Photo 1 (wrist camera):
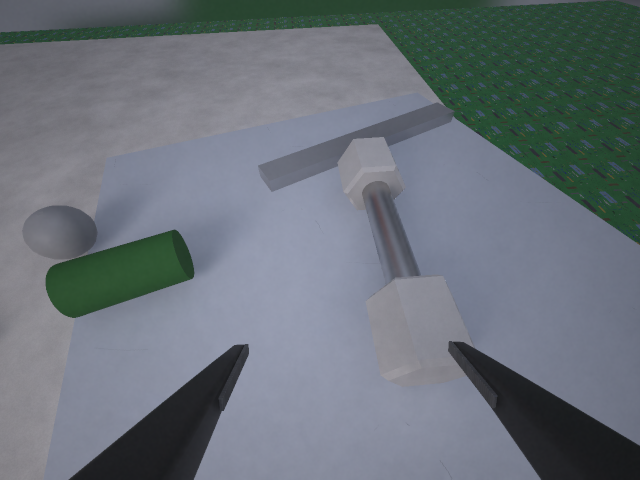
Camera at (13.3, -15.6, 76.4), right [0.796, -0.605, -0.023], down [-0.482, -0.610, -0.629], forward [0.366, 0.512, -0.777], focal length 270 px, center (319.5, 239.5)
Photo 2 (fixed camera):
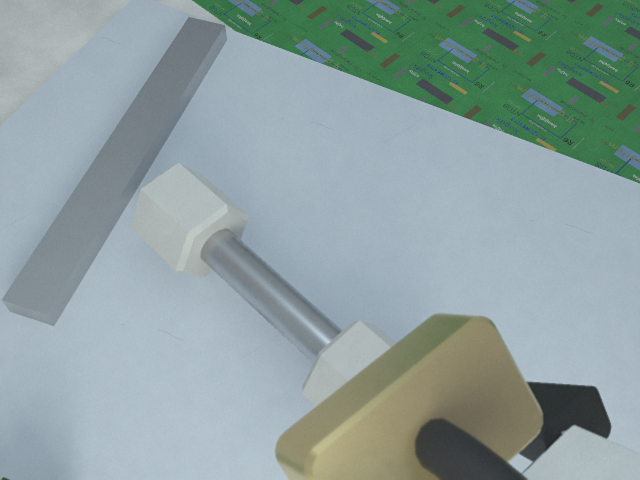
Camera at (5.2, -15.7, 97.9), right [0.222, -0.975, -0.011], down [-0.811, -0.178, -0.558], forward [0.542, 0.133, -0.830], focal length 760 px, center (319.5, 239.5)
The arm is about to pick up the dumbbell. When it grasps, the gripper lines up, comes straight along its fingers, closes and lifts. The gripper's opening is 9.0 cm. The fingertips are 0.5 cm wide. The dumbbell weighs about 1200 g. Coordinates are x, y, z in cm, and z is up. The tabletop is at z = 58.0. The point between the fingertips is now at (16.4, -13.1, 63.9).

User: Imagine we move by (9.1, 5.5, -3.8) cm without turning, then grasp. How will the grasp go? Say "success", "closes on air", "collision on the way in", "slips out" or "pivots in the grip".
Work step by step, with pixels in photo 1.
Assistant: Open fingertips: (329, 234) and (443, 232)
Their height above the table: 2.0 cm
Way in: clear.
The fingers overlap it by 2.8 cm from their tips.
Width at the pads: 2.4 cm
Once gripped, the pads press on it about 5° from head-on.
Weight: about 1200 g
Center of mass: (389, 234)
The pads can hold that.
Answer: success

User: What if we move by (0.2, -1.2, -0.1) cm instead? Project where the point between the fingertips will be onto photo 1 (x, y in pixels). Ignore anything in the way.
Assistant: (369, 366)

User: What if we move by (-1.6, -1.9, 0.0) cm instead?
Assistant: (348, 411)

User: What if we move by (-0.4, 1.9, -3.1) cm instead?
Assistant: (317, 342)

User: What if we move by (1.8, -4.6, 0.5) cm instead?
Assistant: (466, 413)
